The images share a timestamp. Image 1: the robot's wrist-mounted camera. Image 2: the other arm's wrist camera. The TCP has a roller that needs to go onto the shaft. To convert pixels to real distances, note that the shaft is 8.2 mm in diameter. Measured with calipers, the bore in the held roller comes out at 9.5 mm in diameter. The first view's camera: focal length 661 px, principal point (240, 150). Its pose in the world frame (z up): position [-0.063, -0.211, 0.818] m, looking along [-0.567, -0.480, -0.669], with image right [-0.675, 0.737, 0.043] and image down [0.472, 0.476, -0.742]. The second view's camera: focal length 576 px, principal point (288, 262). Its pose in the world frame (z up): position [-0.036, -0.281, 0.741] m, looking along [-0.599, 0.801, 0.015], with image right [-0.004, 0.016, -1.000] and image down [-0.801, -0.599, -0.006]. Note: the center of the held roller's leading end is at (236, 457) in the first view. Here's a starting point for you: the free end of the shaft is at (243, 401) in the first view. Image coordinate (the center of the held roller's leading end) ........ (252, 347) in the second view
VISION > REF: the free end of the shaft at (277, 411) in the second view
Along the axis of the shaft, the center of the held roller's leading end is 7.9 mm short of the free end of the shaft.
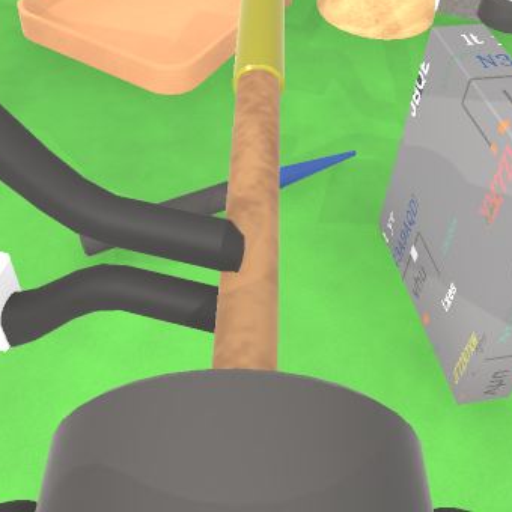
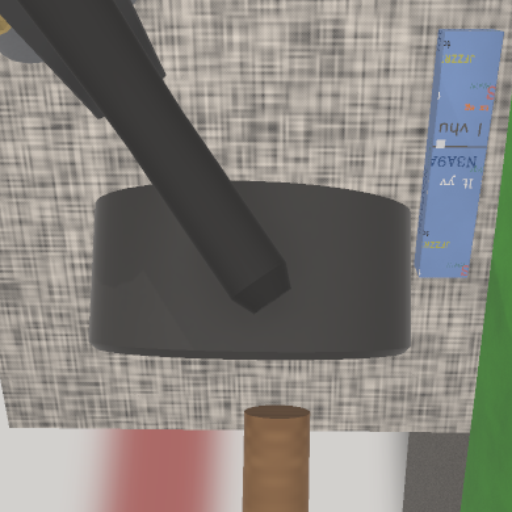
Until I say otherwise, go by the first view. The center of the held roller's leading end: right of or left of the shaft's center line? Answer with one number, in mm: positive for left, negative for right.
0.4

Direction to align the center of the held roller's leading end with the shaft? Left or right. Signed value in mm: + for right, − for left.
0.4

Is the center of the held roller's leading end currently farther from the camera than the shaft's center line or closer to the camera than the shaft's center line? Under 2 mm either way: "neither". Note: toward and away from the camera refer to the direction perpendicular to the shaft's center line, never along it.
closer

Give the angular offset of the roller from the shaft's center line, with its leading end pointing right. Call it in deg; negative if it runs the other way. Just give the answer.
-2

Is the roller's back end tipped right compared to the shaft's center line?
yes

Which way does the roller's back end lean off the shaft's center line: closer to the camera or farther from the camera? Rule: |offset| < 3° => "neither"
neither

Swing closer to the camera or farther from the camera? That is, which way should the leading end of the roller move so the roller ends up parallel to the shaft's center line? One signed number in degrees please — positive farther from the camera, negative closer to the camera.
0

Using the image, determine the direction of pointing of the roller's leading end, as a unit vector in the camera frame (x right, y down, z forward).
[0.01, -0.68, 0.74]

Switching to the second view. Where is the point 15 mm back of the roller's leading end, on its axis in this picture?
(255, 228)

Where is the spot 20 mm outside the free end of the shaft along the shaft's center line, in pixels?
(280, 251)

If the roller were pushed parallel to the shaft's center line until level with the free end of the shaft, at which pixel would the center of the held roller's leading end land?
(251, 411)

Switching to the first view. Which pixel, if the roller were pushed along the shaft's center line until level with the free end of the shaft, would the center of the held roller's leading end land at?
(239, 388)

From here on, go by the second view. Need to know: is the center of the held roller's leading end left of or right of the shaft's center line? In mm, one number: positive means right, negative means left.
-3.3

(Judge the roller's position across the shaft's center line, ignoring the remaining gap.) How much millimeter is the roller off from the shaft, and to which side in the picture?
3.3 mm to the left
